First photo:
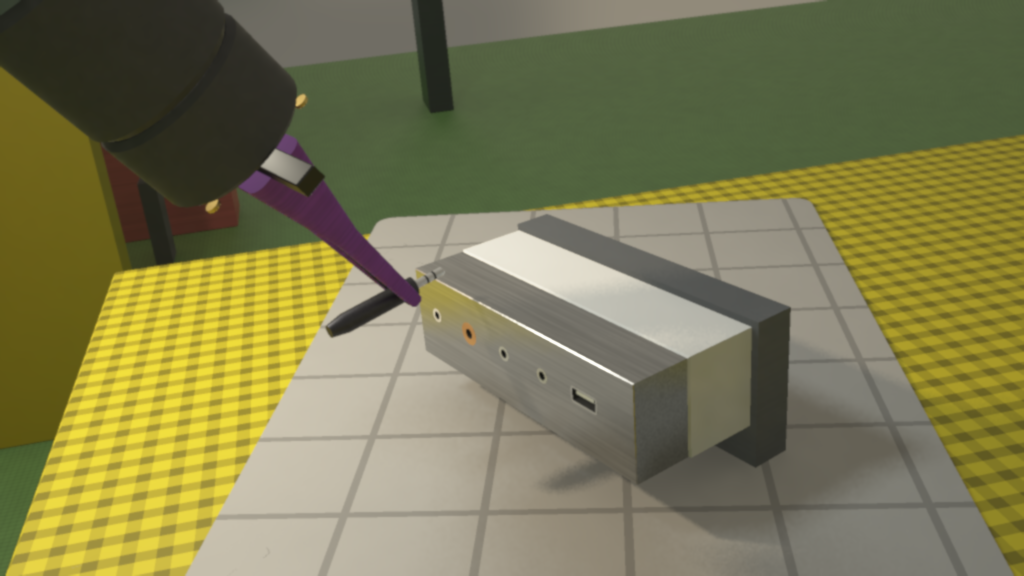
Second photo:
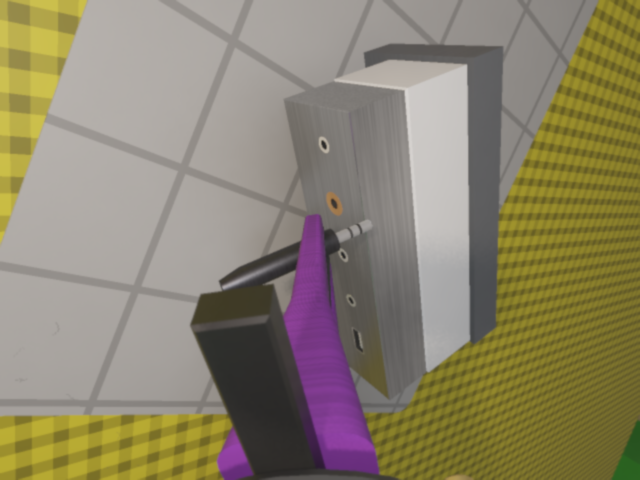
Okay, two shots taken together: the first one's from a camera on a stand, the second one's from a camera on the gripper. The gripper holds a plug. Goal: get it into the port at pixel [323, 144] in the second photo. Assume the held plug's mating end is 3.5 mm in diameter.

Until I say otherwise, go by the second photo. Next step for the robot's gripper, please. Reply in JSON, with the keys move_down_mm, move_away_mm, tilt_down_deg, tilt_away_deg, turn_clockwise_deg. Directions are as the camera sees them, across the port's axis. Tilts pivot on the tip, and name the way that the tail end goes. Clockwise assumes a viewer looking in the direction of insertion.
{"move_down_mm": -31.5, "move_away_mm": 15.9, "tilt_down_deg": 4, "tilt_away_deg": -8, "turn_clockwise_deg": 0}
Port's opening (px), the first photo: (437, 315)
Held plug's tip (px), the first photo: (442, 270)
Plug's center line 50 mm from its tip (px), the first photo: (334, 328)
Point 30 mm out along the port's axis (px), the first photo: (375, 338)
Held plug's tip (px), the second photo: (370, 223)
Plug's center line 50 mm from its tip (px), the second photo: (230, 284)
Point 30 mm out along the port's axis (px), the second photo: (253, 174)
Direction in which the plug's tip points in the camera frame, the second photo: [0.87, -0.38, 0.31]
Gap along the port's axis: 6.4 mm
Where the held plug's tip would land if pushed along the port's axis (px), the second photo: (384, 216)
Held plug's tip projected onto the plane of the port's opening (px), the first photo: (456, 265)
